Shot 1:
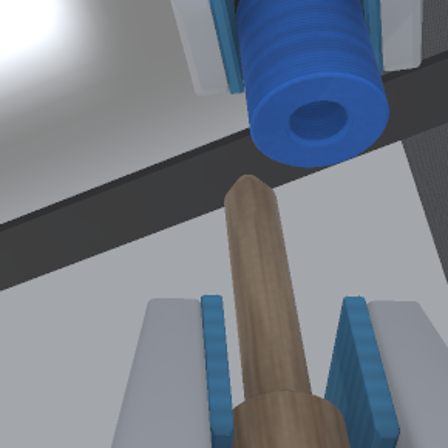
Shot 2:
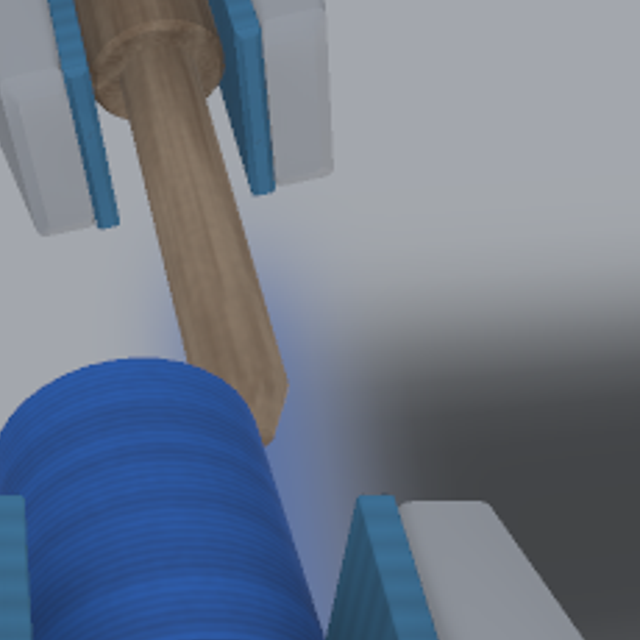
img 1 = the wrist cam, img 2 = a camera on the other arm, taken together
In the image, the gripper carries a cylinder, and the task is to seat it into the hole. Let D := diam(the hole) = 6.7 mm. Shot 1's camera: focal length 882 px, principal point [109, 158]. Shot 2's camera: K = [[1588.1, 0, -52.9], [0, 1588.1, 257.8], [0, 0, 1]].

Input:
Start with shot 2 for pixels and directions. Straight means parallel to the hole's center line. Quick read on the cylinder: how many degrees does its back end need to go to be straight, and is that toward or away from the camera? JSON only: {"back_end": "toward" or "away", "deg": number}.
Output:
{"back_end": "away", "deg": 12}

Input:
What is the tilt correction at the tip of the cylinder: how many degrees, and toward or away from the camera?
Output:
12° toward the camera
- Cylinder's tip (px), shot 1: [247, 182]

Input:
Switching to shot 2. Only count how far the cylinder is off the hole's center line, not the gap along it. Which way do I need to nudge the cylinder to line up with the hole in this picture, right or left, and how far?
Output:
Left, 8.1 mm

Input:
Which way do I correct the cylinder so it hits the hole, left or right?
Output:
left
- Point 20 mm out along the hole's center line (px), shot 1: [347, 265]
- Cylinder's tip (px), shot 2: [254, 439]
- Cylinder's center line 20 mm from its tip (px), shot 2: [194, 212]
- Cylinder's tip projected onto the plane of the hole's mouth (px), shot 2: [269, 487]
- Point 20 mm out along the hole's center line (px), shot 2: [81, 256]
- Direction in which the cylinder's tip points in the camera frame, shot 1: [0.04, -0.60, 0.80]
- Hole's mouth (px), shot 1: [319, 124]
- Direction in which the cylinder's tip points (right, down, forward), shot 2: [0.09, 0.75, -0.66]
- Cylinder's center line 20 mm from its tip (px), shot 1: [265, 304]
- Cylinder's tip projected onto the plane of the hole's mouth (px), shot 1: [244, 155]

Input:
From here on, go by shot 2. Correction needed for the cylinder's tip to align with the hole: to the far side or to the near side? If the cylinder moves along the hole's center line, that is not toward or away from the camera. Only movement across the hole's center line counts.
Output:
Near side
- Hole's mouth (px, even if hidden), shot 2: [124, 455]

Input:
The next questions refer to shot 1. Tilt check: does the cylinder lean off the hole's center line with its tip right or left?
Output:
Left
